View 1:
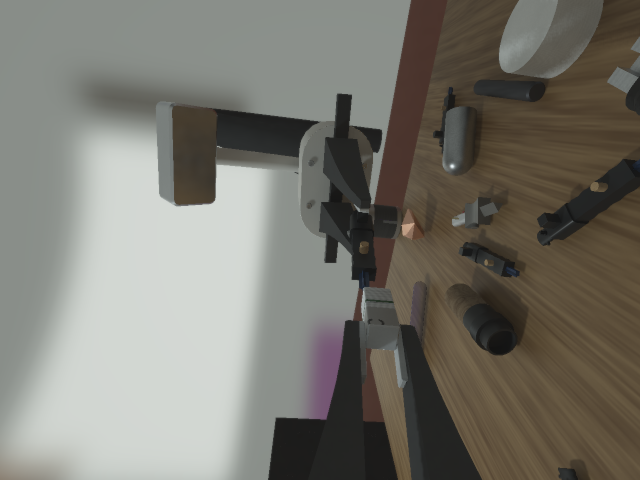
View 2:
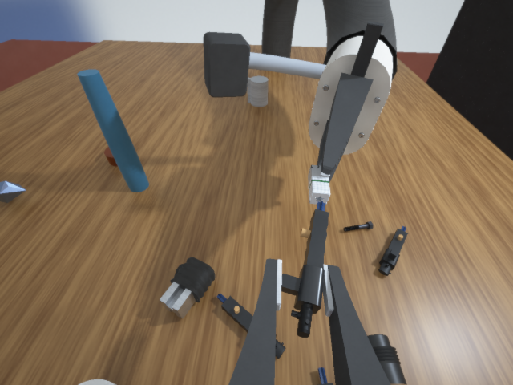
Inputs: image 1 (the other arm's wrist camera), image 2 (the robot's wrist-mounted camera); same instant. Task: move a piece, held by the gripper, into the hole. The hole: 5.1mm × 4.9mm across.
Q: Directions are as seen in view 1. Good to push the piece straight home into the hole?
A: Not yet. Tilt the piece's tail end 3° left and 10° farther from the camera, pivoting on its tip. Shift the piece 4 mm right and 1 mm farther from the camera. Then push it straight in.
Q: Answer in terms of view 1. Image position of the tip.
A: (364, 288)
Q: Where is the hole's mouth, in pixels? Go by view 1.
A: (375, 298)
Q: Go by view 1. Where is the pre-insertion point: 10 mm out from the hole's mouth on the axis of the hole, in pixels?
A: (373, 285)
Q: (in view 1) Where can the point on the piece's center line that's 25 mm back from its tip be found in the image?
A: (362, 254)
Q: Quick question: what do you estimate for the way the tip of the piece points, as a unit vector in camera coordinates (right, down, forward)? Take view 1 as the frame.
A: [-0.06, 0.55, -0.83]
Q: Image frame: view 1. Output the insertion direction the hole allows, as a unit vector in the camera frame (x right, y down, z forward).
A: [-0.04, 0.40, -0.92]
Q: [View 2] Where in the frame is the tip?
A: (321, 203)
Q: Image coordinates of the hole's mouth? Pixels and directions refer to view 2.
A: (319, 199)
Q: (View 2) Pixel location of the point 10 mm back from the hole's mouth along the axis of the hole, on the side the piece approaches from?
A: (320, 212)
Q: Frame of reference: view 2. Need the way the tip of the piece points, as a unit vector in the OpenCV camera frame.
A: [0.26, -0.72, 0.64]
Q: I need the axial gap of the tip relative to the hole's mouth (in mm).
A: 6
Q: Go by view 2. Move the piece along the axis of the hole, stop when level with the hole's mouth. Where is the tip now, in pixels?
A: (320, 194)
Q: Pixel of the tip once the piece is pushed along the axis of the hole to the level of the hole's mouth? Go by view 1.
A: (365, 296)
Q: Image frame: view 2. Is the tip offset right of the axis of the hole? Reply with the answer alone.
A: Yes
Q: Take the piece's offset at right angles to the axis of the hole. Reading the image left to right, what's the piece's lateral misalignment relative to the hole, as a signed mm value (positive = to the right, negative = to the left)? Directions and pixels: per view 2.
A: +1 mm
